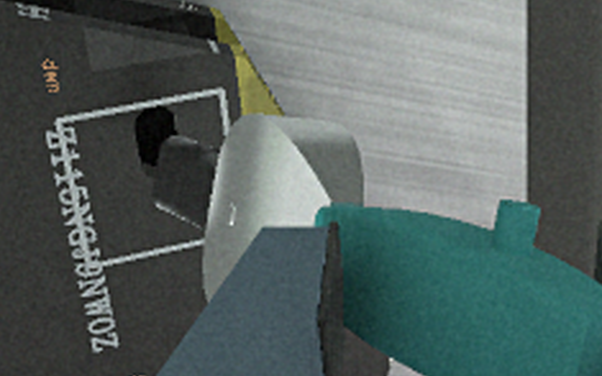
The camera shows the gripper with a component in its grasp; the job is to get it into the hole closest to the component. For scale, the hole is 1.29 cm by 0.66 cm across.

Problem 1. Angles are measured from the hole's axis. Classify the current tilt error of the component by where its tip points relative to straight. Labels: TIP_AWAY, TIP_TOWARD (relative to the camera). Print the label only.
TIP_AWAY
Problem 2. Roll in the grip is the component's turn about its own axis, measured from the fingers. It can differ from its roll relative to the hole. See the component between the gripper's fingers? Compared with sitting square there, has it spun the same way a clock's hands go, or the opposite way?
It has spun the same way as a clock's hands, by 15°.
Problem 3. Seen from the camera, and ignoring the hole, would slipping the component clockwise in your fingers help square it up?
No
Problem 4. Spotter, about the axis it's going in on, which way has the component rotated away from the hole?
Clockwise
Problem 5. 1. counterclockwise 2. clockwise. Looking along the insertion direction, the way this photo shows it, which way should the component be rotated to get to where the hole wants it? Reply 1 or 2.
1
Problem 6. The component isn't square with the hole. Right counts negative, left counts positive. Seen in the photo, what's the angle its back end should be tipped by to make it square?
23°
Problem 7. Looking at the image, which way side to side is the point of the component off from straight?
Left
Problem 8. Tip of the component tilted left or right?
Left
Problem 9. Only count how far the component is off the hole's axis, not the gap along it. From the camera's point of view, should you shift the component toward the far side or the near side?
The far side
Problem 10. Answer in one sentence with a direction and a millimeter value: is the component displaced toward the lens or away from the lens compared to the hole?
It is displaced 2 mm toward the lens.
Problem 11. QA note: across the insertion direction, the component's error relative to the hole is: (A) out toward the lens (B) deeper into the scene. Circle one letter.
A
